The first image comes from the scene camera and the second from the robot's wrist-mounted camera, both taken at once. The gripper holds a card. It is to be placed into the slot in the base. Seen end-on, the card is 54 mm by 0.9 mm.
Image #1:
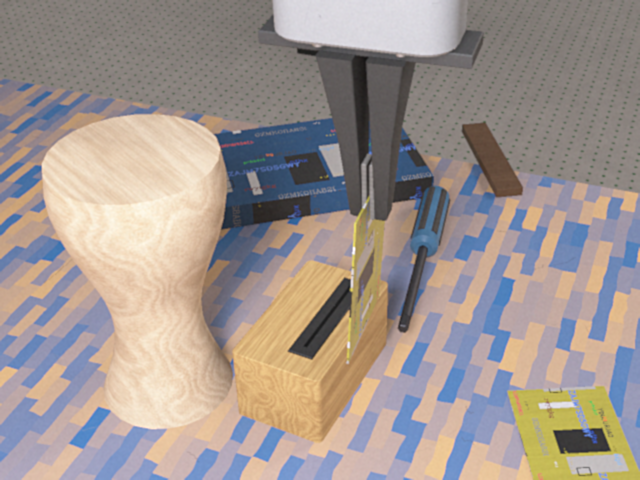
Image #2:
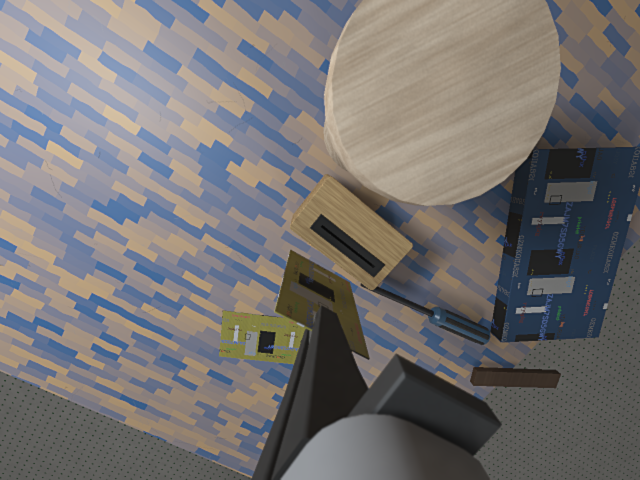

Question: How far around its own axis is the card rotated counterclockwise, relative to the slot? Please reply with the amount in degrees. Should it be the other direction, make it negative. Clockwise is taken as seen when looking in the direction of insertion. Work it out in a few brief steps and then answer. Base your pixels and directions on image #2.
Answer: Across its tip, its midline runs from [291, 250] to [348, 281]
Matched to the slot, that would run from [294, 246] to [345, 285]
So it's rolled about 8° counterclockwise
=> 8
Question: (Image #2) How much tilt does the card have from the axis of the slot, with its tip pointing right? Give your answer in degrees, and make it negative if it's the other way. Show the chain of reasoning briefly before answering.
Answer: Tip at [320, 266]
50 mm back along its center line: [321, 299]
If it were straight, that would be at [324, 296]
The difference has a component of 3.1 px left
At about 1.65 px/mm, that's 3.1 / 1.65 = 1.9 mm
Its rear end leans asin(1.9 / 50) = 2° that way, so its tip points right
=> 2
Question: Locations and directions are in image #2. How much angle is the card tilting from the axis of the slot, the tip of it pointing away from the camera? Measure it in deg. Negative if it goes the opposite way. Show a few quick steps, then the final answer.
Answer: If it were straight, the card would be seen about 21° from end-on
It's seen about 23° from end-on
Its rear end leans 23 - 21 = 2° away from the camera, so its tip points towards the camera
=> -2
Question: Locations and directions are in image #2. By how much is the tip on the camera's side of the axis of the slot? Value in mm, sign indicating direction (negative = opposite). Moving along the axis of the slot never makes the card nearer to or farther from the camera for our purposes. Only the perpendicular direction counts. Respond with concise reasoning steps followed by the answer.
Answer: Image #2: tip at [320, 266], slot at [348, 247]
Image #1: tip at [363, 329], slot at [329, 315]
Let g be the gap along the axis, d the offset away from image #2's camera, and s the offset to the right in image #2
s ≈ -25.3 mm
In image #2 it looks 4.2 mm out along the axis: 0.32 g + 0.93 d + 0.17 s = 4.2
In image #1 it looks -7.5 mm out along the axis: 0.76 g + 0.3 d + 0.58 s = -7.5
Solving: g = 6.7 mm, d = 6.8 mm
=> -6.8
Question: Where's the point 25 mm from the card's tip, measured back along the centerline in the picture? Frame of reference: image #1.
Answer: [366, 292]
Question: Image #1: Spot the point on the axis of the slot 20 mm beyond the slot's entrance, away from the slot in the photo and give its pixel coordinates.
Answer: [328, 286]
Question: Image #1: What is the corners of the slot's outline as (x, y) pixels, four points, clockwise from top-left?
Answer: [349, 285], [352, 286], [307, 347], [303, 346]
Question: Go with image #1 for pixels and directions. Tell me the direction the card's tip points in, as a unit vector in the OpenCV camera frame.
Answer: [-0.02, 0.80, 0.60]
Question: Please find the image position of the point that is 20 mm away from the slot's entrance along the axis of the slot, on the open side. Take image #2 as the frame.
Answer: [352, 255]
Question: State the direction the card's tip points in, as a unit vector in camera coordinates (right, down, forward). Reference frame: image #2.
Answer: [-0.02, -0.30, 0.95]
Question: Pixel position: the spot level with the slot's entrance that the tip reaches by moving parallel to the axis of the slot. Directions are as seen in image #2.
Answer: [320, 263]
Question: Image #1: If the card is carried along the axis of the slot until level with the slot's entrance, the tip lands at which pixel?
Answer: [363, 338]
